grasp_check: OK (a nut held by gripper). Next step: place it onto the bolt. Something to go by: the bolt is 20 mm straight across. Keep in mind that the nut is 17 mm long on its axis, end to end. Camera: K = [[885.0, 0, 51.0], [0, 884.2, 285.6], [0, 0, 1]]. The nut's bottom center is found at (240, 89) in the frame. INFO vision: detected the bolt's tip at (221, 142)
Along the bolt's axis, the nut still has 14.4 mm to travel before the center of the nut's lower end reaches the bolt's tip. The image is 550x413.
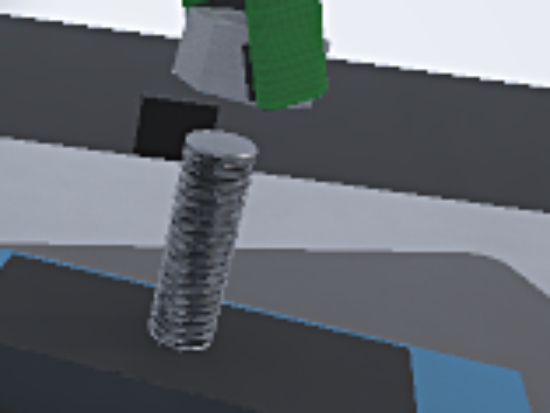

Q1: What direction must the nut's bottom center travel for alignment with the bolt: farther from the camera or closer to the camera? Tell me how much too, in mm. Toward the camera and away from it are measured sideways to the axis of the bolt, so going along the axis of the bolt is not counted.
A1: Hard to tell from this view: somewhere between 5 mm closer and 8 mm farther. A closer look or another angle would help.

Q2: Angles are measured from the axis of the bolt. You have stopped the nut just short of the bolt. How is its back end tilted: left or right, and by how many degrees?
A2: Right, 4°

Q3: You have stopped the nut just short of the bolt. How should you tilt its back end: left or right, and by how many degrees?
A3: Left, 4°
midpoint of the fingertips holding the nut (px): (252, 70)
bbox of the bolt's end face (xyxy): [188, 130, 255, 154]
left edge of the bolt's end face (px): (188, 135)
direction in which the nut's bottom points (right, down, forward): [-0.19, 0.88, 0.44]
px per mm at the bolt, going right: 3.8
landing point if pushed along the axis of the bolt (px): (229, 141)
